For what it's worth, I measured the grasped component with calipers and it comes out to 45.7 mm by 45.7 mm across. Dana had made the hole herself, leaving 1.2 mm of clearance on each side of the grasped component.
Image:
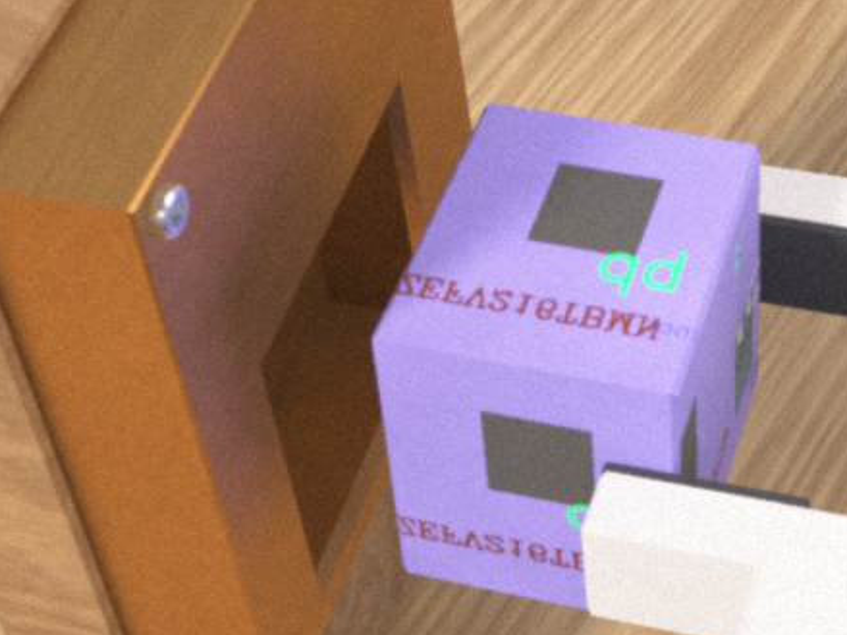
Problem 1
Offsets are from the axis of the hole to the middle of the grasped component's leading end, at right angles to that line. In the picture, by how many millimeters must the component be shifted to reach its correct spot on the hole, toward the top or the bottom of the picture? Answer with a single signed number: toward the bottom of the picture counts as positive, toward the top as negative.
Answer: +2.7 mm

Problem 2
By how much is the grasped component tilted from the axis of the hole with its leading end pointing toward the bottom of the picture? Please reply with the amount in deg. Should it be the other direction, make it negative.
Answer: -1

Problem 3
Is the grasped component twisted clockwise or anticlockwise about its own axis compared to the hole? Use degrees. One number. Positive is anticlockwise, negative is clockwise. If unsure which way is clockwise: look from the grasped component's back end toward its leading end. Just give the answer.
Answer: -4

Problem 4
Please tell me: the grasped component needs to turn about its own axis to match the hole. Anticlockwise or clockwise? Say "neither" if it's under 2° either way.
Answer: Anticlockwise

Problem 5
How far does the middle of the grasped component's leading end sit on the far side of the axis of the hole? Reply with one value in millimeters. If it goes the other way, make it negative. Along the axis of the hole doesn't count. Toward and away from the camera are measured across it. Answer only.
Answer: -4.0

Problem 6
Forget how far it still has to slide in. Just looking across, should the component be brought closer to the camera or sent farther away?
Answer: farther away

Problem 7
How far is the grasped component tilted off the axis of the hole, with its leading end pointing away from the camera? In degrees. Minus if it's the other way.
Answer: -1

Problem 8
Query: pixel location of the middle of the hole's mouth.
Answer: (361, 339)

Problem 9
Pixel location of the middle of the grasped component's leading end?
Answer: (444, 333)

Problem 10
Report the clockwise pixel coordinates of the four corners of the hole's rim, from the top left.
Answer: (396, 98), (436, 319), (325, 582), (268, 363)

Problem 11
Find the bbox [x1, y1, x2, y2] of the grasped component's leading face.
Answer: [372, 109, 503, 562]

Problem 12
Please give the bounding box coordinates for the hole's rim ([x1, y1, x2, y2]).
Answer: [268, 98, 436, 582]

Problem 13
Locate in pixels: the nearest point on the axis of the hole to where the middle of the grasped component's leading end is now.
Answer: (448, 354)

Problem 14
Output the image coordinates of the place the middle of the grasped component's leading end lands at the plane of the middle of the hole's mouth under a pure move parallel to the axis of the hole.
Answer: (355, 318)

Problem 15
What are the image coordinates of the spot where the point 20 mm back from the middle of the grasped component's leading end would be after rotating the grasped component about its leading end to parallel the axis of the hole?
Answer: (583, 358)

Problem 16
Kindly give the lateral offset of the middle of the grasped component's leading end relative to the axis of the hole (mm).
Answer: 4.9
